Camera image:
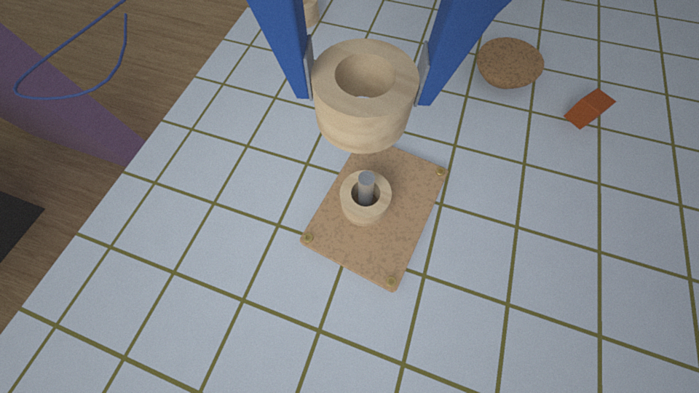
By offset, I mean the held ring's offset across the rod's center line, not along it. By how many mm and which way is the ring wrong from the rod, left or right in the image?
3.3 mm left
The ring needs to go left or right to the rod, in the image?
Right
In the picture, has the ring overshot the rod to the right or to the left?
It has overshot to the left.
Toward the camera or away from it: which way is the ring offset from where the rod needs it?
Toward
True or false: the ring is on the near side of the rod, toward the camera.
True
